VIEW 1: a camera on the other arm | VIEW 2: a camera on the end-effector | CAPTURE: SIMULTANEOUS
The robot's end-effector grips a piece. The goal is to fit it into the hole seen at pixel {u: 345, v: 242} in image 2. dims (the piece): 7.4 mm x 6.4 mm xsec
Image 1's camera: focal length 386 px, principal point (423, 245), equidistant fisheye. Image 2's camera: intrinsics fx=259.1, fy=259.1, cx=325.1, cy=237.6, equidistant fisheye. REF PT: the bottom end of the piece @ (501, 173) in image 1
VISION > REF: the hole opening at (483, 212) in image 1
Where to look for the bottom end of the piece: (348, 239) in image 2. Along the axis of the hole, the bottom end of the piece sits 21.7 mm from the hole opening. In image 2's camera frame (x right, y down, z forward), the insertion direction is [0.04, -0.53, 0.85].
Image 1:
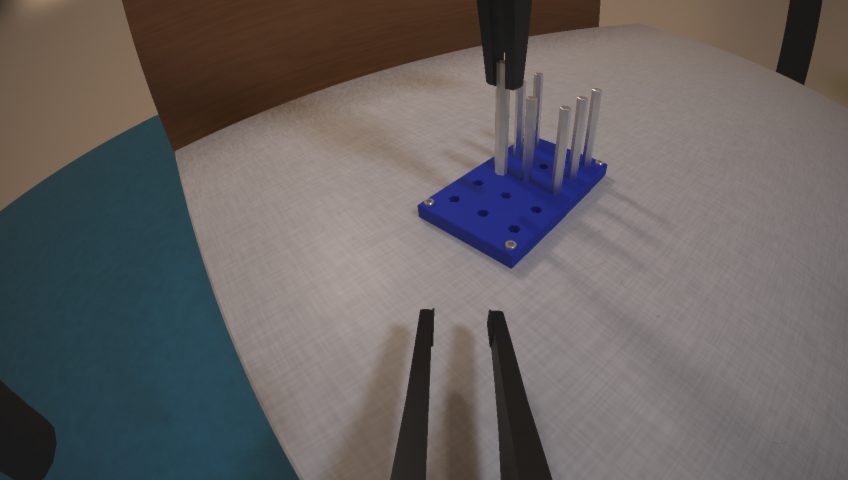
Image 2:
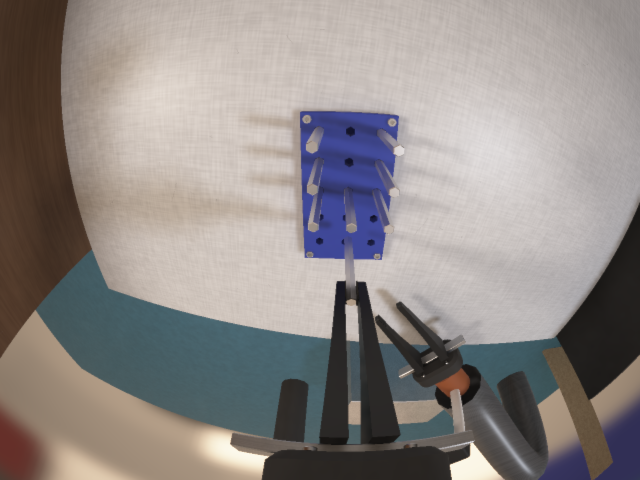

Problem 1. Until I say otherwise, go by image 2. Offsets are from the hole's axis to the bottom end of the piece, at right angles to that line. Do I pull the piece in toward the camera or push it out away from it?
Push it out away from the camera, 16.5 mm.
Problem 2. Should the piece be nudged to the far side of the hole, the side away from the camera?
Yes
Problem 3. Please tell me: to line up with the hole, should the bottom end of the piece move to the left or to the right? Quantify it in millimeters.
2.4 mm left
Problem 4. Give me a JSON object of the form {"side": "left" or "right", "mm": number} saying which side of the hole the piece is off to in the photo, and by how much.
{"side": "right", "mm": 2.4}
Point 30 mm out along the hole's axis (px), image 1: (483, 171)
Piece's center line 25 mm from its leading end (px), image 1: (502, 137)
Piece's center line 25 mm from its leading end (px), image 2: (349, 257)
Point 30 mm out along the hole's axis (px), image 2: (346, 261)
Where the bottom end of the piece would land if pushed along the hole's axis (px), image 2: (347, 226)
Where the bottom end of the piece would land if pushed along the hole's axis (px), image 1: (499, 201)
